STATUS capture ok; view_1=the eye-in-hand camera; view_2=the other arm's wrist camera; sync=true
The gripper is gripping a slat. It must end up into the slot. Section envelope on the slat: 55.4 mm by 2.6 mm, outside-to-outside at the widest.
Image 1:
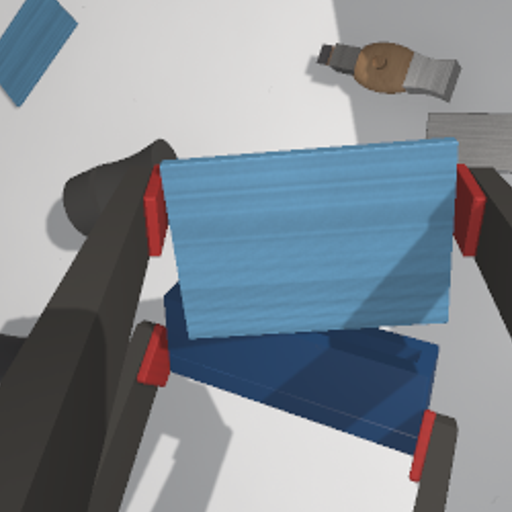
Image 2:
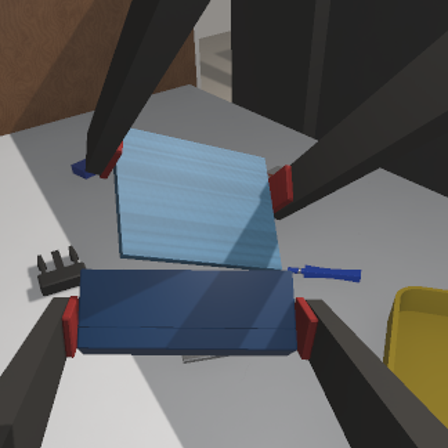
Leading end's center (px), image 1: (316, 327)
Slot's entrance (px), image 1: (293, 320)
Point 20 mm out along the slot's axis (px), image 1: (295, 245)
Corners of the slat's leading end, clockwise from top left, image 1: (190, 331), (444, 315), (447, 323), (189, 339)
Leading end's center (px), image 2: (207, 264)
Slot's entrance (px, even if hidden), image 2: (185, 276)
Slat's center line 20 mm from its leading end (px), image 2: (200, 204)
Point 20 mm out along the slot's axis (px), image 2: (184, 216)
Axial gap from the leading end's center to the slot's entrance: 2.5 mm
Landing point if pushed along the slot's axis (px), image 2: (207, 272)
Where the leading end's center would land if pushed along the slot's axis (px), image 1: (316, 336)
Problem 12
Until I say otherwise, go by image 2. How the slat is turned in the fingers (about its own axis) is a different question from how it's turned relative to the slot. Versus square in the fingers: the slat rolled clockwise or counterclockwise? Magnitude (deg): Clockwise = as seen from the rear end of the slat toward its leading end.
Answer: 0°
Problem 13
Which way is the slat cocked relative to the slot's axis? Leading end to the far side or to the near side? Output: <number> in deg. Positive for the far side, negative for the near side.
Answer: 1
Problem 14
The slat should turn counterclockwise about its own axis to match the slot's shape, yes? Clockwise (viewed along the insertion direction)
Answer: No
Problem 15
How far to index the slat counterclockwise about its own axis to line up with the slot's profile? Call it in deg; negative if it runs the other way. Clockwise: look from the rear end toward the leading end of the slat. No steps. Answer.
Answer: -24
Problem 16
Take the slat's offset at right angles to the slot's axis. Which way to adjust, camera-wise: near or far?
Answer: Far.
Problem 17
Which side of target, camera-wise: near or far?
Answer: Near.
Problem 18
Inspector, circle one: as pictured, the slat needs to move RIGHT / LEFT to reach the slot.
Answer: Left
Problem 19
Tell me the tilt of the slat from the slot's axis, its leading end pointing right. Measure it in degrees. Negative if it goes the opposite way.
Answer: 5
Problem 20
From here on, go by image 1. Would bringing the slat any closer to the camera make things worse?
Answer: Yes
